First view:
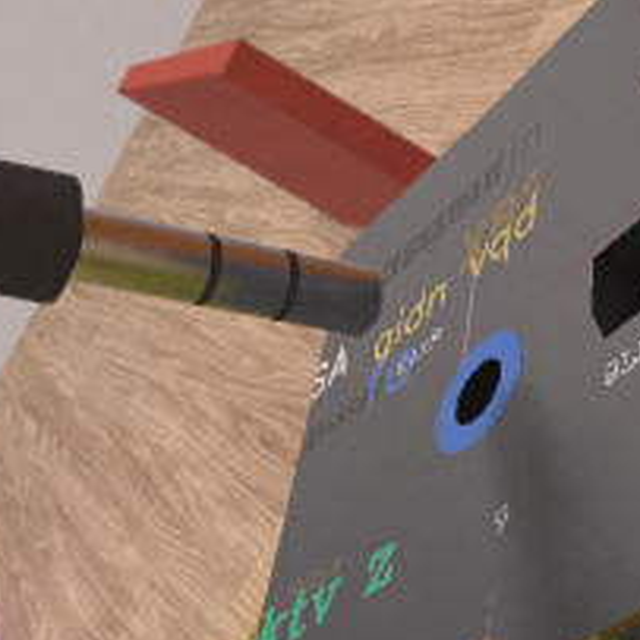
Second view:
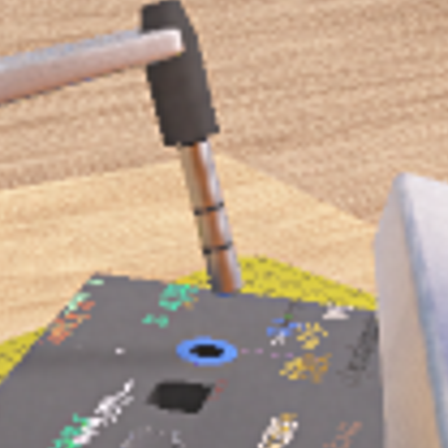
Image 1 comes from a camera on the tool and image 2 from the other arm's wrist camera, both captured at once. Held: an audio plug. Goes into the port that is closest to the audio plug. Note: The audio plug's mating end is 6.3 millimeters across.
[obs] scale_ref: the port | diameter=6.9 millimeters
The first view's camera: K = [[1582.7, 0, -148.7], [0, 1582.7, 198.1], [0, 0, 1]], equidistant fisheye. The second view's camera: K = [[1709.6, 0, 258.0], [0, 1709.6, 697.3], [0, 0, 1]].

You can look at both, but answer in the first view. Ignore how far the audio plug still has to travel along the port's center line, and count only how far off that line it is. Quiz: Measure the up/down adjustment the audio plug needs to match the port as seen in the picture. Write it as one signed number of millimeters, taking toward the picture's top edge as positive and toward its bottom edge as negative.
-1.9 mm
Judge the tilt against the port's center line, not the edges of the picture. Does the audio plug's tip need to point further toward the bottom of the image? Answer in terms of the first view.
Yes
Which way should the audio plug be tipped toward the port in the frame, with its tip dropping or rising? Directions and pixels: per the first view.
dropping
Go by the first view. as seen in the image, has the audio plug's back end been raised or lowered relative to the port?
it's been lowered.
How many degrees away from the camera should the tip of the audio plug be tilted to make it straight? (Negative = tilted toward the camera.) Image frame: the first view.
-9°
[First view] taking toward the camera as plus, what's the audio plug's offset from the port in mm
-3.4 mm
